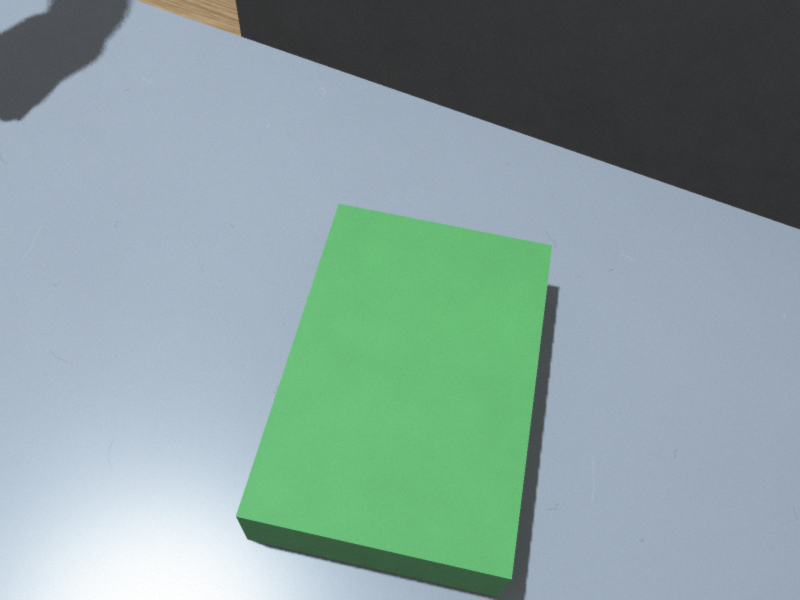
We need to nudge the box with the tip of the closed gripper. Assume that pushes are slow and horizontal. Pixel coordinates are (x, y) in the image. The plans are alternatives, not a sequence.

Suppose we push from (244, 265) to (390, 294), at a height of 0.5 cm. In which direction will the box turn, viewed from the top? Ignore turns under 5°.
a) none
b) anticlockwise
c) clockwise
c

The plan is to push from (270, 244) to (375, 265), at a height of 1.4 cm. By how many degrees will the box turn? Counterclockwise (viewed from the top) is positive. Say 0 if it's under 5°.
-15

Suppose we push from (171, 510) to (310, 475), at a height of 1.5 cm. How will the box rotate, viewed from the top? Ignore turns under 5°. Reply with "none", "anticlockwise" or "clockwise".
anticlockwise

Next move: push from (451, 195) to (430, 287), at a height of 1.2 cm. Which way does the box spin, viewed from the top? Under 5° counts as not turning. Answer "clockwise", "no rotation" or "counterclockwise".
no rotation

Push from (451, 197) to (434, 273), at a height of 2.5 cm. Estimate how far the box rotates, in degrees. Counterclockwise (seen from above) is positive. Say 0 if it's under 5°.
0

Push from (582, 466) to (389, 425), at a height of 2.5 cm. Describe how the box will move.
It slides, and turns clockwise by about 25° (seen from above).

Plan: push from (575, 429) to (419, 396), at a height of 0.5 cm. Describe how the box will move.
It slides along with almost no turn.
